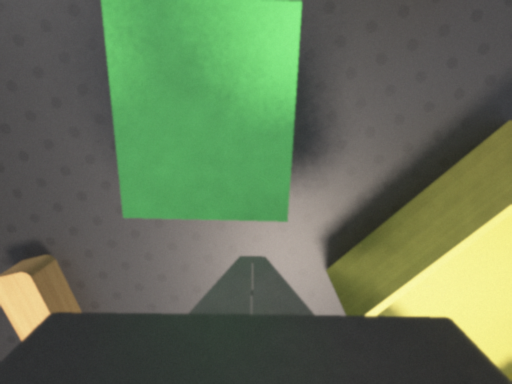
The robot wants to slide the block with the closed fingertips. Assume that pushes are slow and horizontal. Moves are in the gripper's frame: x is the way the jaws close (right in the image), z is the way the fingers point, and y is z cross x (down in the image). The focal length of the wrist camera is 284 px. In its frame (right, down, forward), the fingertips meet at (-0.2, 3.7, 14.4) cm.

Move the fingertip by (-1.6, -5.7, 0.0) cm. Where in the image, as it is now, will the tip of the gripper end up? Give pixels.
(219, 152)

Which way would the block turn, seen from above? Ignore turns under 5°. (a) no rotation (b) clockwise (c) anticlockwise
a

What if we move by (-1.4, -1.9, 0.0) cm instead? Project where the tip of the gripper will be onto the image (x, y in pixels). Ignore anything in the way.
(224, 229)

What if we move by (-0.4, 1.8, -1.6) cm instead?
(244, 316)

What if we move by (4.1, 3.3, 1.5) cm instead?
(321, 302)

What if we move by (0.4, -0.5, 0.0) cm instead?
(260, 255)

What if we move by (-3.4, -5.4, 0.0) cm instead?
(179, 157)

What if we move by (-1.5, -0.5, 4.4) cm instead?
(229, 222)
